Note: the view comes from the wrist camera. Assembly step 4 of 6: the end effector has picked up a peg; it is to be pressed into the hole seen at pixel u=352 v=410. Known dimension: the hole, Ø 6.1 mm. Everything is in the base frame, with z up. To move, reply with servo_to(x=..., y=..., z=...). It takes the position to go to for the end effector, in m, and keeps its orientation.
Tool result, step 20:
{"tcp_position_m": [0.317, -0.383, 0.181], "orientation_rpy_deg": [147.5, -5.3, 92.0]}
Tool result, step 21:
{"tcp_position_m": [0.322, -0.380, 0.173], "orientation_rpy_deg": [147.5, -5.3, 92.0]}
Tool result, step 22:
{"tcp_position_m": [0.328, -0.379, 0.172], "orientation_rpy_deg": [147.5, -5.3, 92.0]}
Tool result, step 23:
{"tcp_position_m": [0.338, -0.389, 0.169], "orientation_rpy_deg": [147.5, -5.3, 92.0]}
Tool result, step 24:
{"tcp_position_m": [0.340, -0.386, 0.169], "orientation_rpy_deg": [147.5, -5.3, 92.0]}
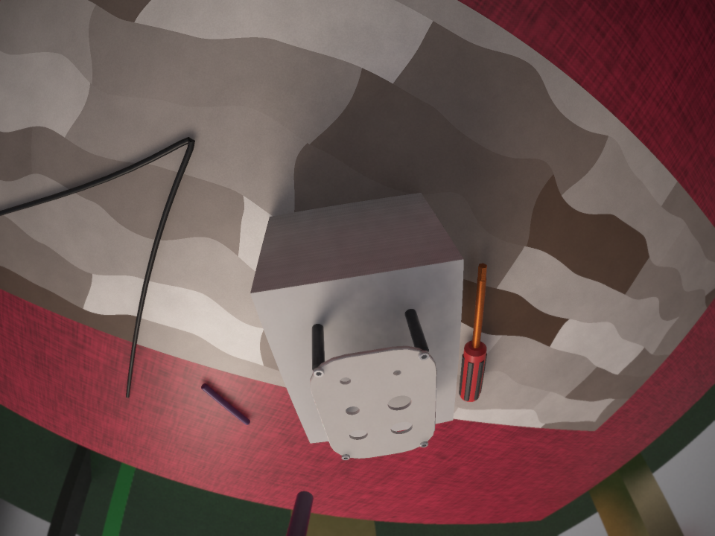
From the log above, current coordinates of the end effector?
[0.340, -0.386, 0.169]
